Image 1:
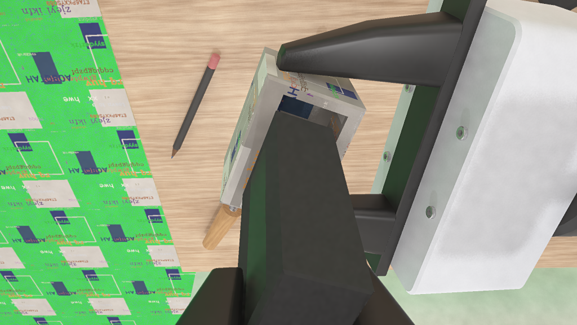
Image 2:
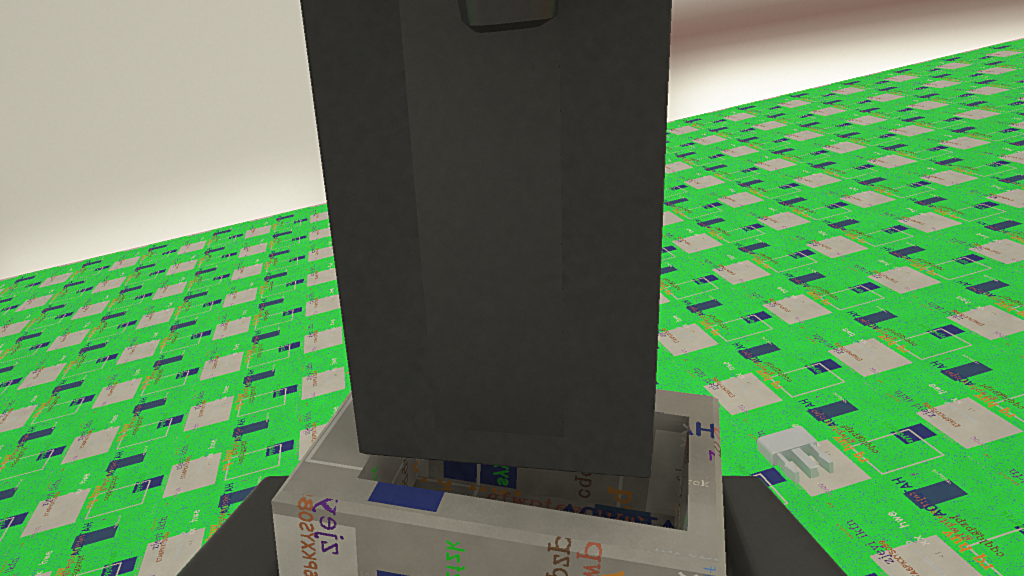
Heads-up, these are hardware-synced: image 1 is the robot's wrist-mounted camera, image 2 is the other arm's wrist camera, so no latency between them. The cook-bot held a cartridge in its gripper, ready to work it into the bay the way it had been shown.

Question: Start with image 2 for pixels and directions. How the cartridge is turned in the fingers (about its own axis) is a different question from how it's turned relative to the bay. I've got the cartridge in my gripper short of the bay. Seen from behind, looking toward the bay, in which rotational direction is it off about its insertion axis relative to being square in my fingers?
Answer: Clockwise

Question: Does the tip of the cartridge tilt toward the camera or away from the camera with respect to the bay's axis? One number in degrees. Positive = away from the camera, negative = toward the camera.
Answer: -1

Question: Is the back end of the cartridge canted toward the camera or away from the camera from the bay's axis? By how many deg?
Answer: 1 degree away

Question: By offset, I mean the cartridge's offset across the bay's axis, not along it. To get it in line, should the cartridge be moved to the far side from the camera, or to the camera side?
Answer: To the camera side, 2.8 mm.
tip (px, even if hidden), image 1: (285, 161)
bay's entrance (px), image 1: (295, 154)
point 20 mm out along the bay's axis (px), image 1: (300, 185)
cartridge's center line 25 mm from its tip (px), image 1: (288, 207)
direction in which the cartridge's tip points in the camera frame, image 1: [-0.04, -0.53, 0.85]
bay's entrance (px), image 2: (534, 445)
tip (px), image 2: (515, 422)
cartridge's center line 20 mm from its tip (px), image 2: (510, 276)
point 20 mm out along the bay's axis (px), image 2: (542, 298)
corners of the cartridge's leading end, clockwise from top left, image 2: (411, 377), (651, 393), (645, 478), (366, 454)
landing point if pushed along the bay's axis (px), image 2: (515, 431)
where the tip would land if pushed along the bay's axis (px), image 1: (285, 160)

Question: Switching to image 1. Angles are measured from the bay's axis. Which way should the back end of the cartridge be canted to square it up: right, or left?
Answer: It should be canted right.
